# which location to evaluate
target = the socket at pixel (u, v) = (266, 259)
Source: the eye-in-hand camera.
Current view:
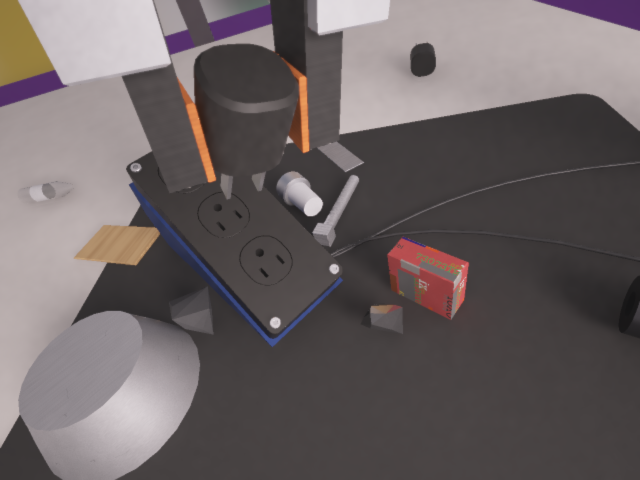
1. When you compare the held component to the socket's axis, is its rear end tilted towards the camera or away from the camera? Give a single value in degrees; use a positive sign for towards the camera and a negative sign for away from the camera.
-6.4
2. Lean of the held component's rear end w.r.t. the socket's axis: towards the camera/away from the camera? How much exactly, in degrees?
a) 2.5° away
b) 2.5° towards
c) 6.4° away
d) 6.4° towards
c
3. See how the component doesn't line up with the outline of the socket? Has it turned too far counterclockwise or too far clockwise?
clockwise
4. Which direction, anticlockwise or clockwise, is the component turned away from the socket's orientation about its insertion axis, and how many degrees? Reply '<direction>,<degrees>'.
clockwise,17.6
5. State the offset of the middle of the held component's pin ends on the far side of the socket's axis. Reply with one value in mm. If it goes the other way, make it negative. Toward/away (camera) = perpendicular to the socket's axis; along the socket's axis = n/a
+5.4
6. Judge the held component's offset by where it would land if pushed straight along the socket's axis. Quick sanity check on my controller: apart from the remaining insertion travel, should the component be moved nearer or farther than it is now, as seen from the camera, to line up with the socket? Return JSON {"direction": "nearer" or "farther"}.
{"direction": "nearer"}
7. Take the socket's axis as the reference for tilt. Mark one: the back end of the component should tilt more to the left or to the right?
left
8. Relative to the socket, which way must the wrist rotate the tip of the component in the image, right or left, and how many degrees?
Right, 6.2 degrees
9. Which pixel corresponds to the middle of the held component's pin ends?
[236, 178]
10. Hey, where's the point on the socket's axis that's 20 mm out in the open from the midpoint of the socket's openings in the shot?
[267, 247]
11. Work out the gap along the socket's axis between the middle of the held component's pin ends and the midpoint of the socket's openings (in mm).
80.1 mm
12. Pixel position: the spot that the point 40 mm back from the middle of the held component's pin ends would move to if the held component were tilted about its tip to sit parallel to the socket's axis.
[230, 105]
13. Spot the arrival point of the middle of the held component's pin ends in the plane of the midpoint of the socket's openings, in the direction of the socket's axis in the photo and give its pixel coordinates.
[241, 250]
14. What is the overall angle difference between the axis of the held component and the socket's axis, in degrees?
8.9°
